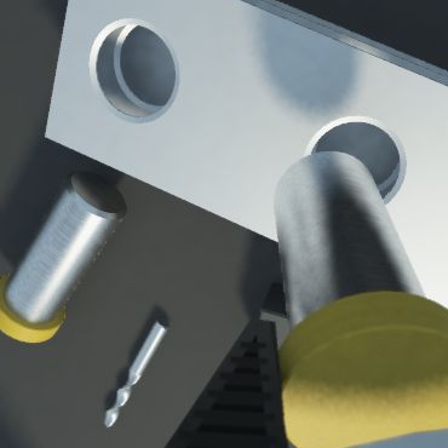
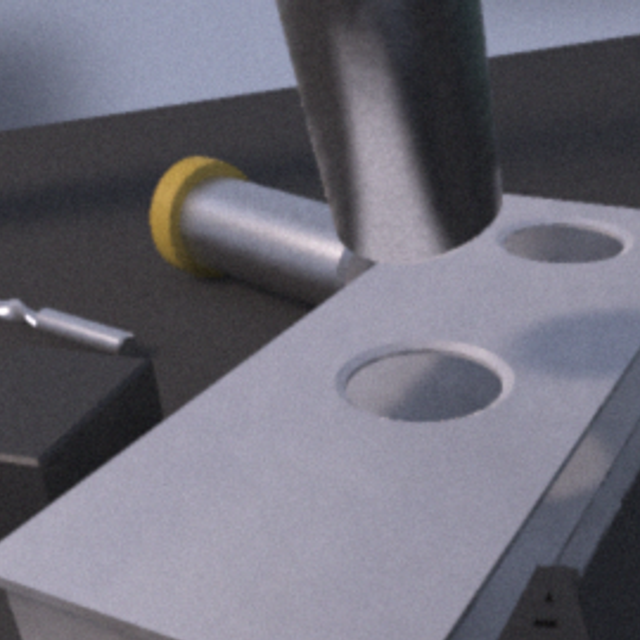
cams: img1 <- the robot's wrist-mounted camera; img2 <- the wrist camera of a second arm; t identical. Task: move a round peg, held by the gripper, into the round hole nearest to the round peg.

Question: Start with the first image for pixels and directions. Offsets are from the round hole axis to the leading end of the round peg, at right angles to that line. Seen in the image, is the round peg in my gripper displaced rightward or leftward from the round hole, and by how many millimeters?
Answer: Leftward, 6.2 mm

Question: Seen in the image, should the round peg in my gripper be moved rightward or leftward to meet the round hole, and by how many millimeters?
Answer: Rightward, 6.2 mm

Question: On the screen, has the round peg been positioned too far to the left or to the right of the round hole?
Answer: It has been positioned too far to the left.

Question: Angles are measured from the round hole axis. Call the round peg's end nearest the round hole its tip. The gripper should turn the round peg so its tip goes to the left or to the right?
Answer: So the tip goes to the right.

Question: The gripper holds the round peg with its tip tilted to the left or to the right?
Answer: The tip is tilted to the left.

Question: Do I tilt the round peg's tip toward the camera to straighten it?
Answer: No.

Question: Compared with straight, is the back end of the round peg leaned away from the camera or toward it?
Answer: Away from the camera

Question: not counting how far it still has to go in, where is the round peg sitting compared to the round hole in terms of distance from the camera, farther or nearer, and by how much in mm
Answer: farther, 2.5 mm

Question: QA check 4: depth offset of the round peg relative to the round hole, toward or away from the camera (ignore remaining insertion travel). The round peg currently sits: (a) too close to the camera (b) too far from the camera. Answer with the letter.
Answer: b
